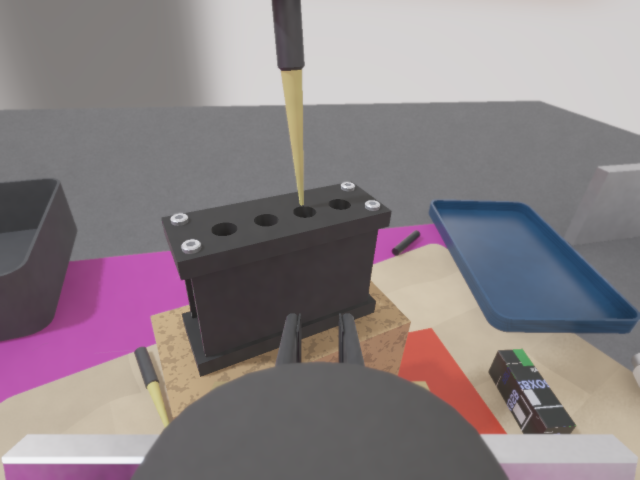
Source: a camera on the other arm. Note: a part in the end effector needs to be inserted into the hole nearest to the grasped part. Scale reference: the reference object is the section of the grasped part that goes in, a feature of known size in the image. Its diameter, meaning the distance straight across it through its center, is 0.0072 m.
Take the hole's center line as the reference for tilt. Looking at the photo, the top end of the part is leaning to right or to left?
left
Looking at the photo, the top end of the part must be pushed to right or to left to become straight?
right
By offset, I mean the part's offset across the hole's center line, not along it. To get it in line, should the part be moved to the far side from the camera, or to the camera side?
To the camera side, 2.9 mm.
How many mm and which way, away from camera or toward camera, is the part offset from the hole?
2.9 mm away from the camera.
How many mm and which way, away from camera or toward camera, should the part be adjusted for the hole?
2.9 mm toward the camera.
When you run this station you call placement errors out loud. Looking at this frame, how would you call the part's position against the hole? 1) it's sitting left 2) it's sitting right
1
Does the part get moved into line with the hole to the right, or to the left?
right
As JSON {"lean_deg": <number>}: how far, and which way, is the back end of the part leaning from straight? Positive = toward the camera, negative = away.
{"lean_deg": -6}
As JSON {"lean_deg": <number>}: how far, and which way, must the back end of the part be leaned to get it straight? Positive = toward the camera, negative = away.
{"lean_deg": 6}
